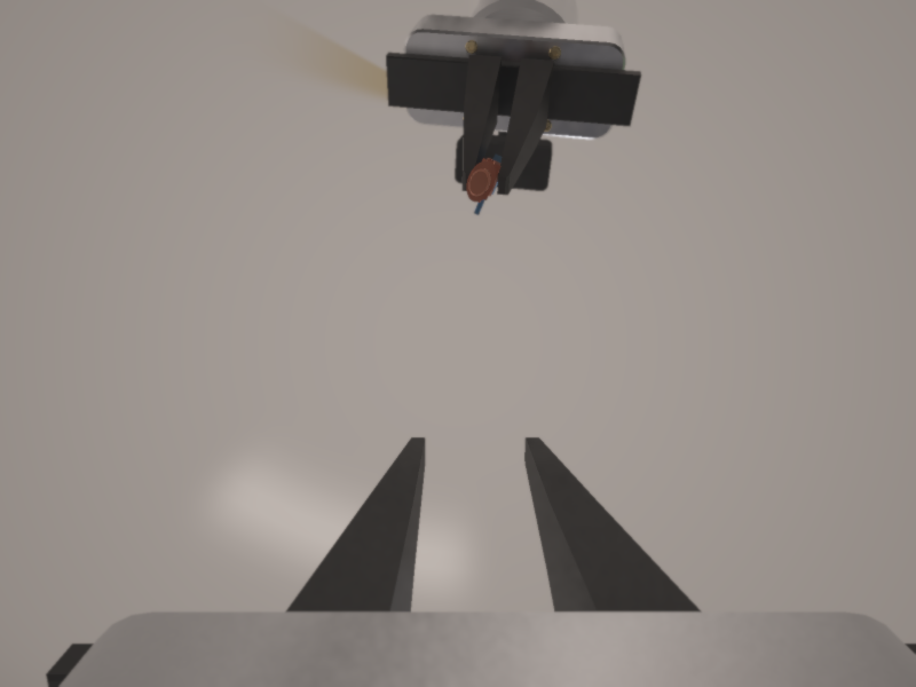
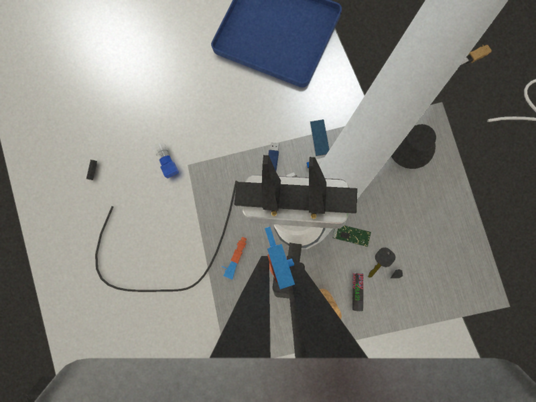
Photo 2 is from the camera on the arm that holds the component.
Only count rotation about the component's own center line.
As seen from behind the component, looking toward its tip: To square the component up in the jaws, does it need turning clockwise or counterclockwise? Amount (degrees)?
18 degrees clockwise
